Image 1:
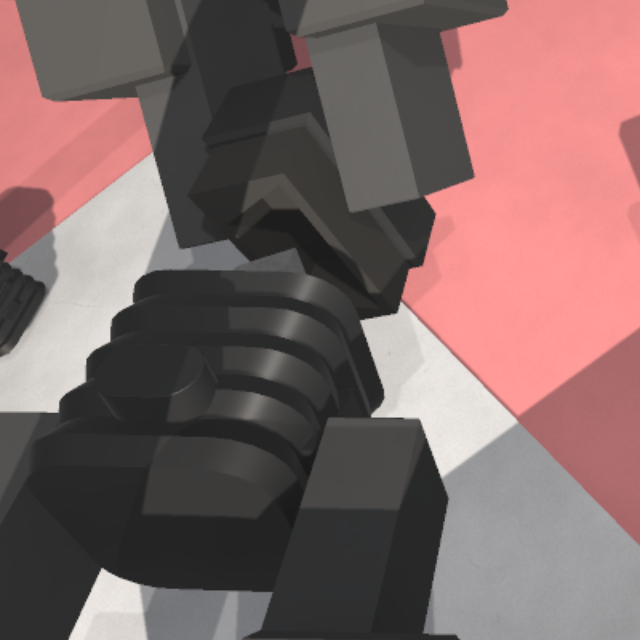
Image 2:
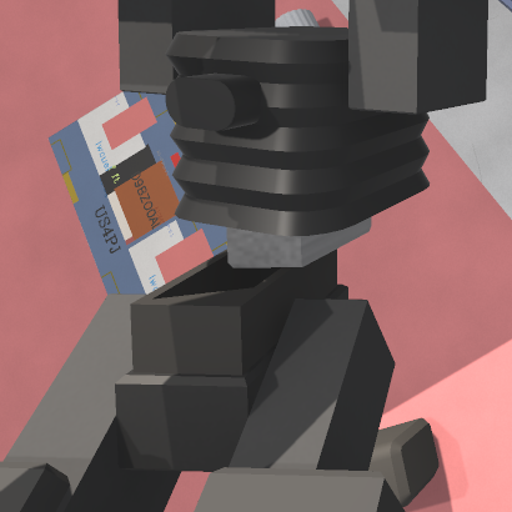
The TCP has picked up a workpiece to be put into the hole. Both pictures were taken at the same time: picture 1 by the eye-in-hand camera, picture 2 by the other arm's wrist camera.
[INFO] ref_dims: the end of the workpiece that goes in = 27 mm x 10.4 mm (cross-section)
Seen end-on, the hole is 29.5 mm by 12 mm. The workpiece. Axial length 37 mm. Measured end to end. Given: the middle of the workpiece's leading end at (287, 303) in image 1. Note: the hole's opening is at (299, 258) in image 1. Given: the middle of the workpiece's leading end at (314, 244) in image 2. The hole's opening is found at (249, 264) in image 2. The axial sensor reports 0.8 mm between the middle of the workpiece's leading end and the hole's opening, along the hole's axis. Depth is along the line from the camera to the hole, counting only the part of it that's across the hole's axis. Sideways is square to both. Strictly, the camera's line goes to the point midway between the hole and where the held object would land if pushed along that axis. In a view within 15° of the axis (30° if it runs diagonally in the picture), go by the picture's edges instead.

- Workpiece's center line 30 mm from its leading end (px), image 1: (206, 479)
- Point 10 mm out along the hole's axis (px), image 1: (278, 312)
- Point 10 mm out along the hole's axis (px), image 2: (247, 204)
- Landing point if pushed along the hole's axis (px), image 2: (314, 248)
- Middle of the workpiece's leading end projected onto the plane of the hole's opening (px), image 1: (288, 299)

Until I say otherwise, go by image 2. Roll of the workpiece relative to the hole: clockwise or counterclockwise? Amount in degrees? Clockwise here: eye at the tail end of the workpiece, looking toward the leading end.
Clockwise, 16 deg

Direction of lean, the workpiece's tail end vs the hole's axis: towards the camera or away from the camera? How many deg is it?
Towards, 3 deg

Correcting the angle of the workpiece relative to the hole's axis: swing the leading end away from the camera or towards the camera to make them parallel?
Towards

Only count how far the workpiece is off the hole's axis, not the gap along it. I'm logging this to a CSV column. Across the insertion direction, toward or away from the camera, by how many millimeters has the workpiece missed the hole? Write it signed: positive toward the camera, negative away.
-4.2

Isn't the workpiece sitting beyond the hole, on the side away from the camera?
Yes

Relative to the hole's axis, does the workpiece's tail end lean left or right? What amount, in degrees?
Left, 1 deg
